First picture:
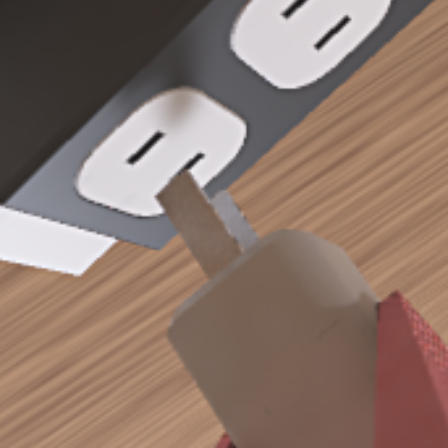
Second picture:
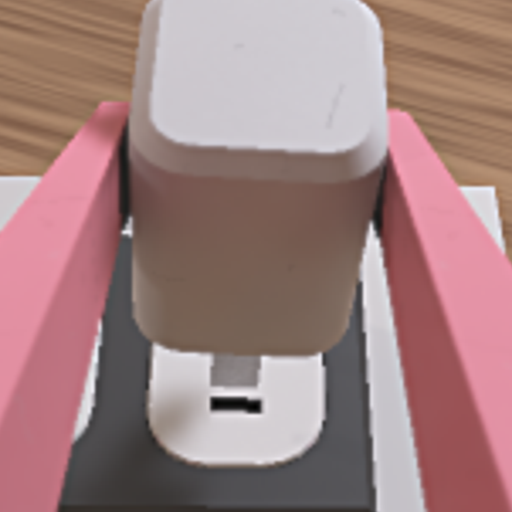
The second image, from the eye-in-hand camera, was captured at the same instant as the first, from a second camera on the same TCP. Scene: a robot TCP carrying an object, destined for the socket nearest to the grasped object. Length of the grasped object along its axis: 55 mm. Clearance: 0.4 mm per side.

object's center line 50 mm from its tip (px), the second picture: (259, 91)
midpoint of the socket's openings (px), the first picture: (167, 158)

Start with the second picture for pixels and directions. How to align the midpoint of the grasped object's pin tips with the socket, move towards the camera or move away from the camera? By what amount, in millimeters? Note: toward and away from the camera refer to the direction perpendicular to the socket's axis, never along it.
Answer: away, 1.1 mm

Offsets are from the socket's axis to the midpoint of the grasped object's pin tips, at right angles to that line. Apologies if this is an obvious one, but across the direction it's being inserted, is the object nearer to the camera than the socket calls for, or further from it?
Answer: nearer
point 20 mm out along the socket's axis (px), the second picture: (239, 284)
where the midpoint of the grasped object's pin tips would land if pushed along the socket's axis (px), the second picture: (234, 370)

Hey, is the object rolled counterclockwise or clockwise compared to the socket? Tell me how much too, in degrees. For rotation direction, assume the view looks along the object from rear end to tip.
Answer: clockwise, 1°
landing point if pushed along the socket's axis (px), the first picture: (165, 155)
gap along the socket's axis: 7.6 mm
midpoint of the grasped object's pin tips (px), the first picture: (191, 191)
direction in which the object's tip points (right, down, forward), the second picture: [-0.08, 0.68, 0.73]

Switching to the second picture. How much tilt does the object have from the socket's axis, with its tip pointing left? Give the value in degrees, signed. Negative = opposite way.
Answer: 2

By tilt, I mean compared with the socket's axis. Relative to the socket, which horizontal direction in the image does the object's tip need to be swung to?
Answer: Right
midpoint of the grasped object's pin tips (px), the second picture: (235, 342)

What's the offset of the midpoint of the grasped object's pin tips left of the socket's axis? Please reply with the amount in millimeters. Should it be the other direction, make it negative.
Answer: 0.3
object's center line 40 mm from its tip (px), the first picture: (334, 402)
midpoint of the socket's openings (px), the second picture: (236, 363)
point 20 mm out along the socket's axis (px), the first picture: (236, 254)

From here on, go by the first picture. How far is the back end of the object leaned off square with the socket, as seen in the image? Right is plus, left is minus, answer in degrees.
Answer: -2°

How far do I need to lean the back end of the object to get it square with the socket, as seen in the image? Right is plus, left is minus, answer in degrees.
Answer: 2°
